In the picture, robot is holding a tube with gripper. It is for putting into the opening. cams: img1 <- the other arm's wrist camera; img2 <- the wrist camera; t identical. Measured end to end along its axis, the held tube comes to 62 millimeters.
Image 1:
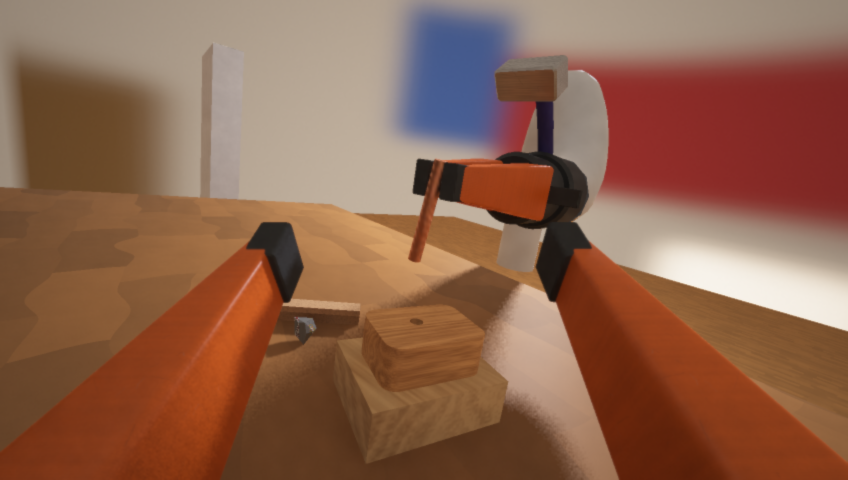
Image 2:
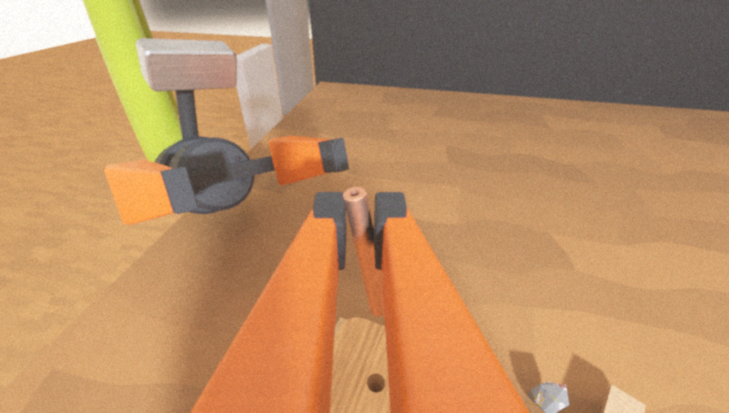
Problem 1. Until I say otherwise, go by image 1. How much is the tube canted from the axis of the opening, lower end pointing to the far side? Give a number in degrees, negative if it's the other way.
7
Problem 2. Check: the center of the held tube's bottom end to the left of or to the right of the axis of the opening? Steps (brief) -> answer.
Lower end at (414, 259), opening at (416, 321)
Gap along the axis ≈ 44.3 mm
Pushed straight in, it lands at (404, 326)
Its miss has a component of 11.3 px left
Scale that way ≈ 1.53 px/mm
Offset = 11.3 / 1.53 = 7.4 mm
Final answer: left
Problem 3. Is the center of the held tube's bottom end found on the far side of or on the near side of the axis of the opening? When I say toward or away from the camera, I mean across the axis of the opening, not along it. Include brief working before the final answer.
Image 1: lower end at (414, 259), opening at (416, 321)
Image 2: lower end at (379, 308), opening at (376, 382)
Let g be the gap along the axis, d the offset away from image 1's camera, and s the offset to the right in image 1
s ≈ -7.3 mm
In image 1 it looks 36.2 mm out along the axis: 0.9 g + 0.43 d + 0.01 s = 36.2
In image 2 it looks 28.4 mm out along the axis: 0.41 g - 0.66 d - 0.63 s = 28.4
Solving: g = 44.4 mm, d = -8.5 mm
Final answer: near side
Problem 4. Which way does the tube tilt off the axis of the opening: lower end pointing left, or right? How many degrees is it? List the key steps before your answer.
Lower end at (414, 259)
50 mm back along its center line: (435, 180)
If it were straight, that would be at (426, 177)
The difference has a component of 10.1 px right
At about 1.74 px/mm, that's 10.1 / 1.74 = 5.8 mm
Its rear end leans asin(5.8 / 50) = 7° that way, so its lower end points left
Final answer: left, 7°
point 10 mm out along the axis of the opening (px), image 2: (376, 373)
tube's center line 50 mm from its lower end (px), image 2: (360, 221)
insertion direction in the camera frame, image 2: [-0.01, 0.79, 0.61]
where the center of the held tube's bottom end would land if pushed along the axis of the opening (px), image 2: (376, 359)
